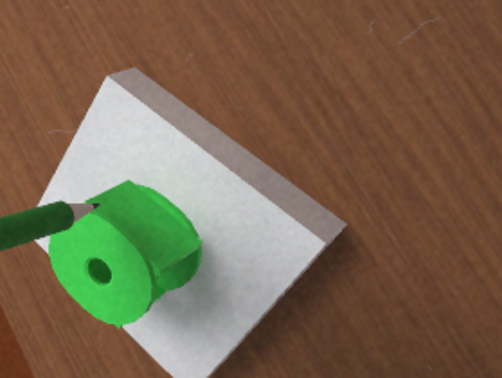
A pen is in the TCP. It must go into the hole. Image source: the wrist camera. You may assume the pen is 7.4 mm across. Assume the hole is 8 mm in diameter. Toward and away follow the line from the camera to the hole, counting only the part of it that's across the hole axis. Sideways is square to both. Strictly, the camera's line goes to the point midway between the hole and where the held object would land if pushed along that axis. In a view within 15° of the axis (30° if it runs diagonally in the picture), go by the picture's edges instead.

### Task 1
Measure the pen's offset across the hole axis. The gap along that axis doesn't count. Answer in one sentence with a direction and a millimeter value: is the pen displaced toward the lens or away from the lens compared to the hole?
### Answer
It is displaced 20 mm toward the lens.

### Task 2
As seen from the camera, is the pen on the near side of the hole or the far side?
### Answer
near

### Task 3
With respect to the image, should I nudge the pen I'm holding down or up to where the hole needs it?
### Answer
down

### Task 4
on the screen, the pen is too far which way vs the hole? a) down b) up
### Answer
b

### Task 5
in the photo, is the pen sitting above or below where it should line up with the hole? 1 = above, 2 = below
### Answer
1

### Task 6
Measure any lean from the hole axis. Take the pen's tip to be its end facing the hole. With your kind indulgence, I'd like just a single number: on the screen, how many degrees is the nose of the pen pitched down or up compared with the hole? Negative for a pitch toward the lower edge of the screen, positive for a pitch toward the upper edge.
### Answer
-6°

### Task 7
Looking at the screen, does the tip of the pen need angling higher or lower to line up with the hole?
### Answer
Higher

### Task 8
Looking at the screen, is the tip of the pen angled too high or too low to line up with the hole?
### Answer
Too low
